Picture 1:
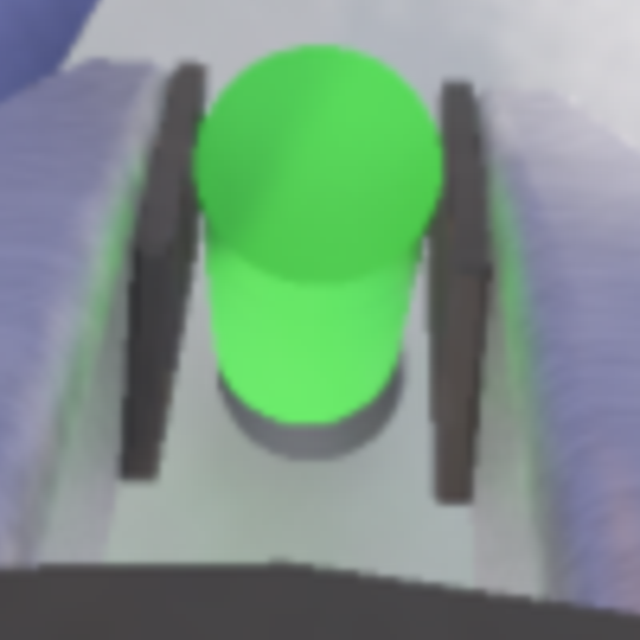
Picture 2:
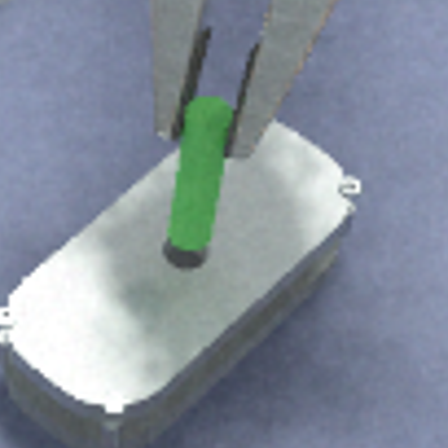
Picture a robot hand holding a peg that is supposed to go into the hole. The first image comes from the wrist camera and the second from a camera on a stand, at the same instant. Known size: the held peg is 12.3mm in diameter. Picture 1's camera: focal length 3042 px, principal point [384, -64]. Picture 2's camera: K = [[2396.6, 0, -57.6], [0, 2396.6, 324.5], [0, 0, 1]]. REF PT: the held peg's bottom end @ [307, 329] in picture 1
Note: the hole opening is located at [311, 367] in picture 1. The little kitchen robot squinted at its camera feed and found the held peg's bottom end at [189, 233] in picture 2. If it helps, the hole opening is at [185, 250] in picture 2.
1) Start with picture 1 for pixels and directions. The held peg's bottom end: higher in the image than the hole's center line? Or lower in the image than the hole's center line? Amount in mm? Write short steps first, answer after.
Tip at [307, 329], hole at [311, 367]
Gap along the axis ≈ 9.2 mm
Pushed straight in, it lands at [304, 358]
Its miss has a component of 9.3 px toward the top of the picture
Scale that way ≈ 14.49 px/mm
Offset = 9.3 / 14.49 = 0.6 mm
Final answer: Higher, 0.6 mm
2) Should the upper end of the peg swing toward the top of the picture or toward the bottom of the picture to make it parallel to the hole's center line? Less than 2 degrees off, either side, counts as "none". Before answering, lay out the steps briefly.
Tip at [307, 329]
30 mm back along its center line: [313, 240]
If it were straight, that would be at [318, 214]
The difference has a component of 25.7 px toward the bottom of the picture
At about 17.36 px/mm, that's 25.7 / 17.36 = 1.5 mm
Its upper end leans asin(1.5 / 30) = 3° that way, so its tip points toward the top of the picture
Final answer: Up
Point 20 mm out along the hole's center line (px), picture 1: [318, 302]
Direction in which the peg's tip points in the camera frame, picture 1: [-0.04, 0.29, 0.96]
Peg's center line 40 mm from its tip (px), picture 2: [205, 137]
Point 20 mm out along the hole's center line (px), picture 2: [191, 207]
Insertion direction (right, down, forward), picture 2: [0.00, 0.56, 0.83]
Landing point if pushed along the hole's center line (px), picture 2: [187, 253]
